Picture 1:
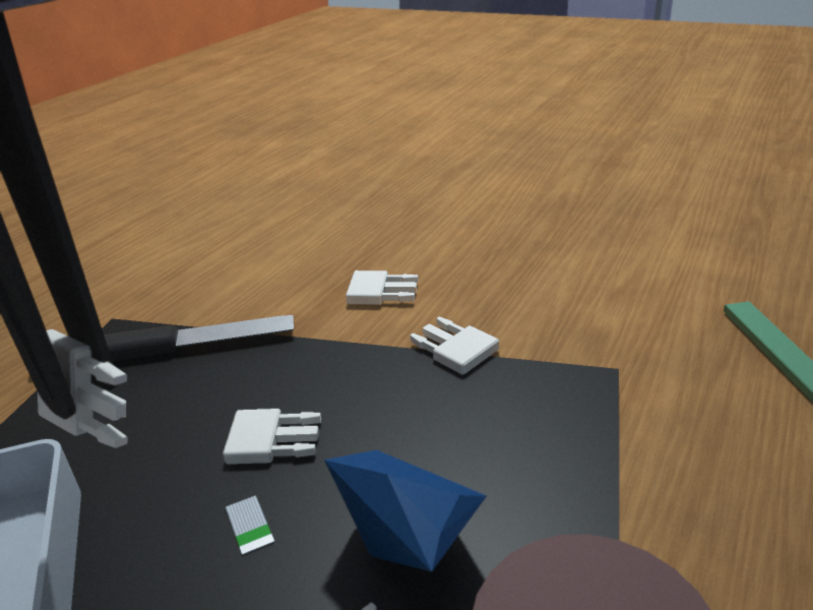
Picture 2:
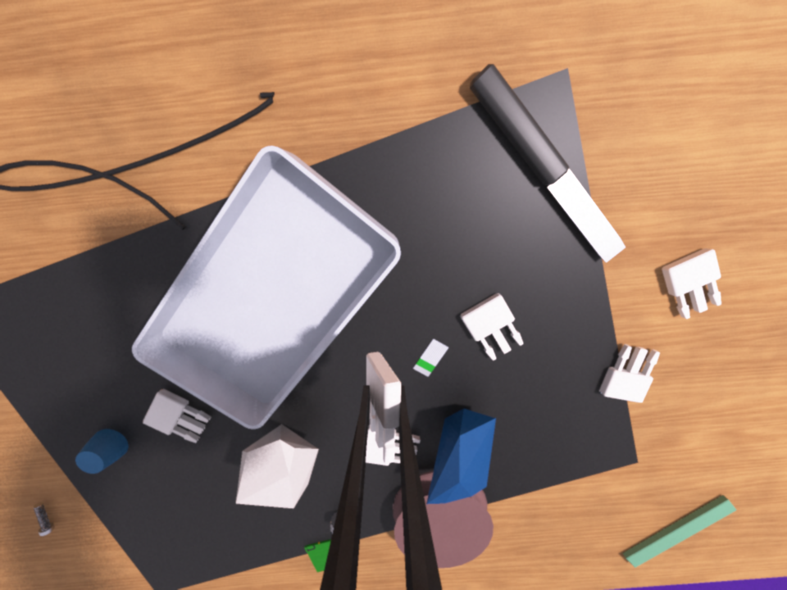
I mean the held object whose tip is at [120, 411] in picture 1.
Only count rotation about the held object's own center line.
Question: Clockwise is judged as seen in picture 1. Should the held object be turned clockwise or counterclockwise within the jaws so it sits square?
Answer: counterclockwise
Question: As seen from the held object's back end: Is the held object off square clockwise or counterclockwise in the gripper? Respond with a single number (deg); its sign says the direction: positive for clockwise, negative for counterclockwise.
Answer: -18
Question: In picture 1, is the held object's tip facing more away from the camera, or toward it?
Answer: toward
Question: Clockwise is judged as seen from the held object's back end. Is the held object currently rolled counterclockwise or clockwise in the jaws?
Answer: counterclockwise
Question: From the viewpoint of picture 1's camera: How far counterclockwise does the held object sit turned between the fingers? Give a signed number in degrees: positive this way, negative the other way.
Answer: -18
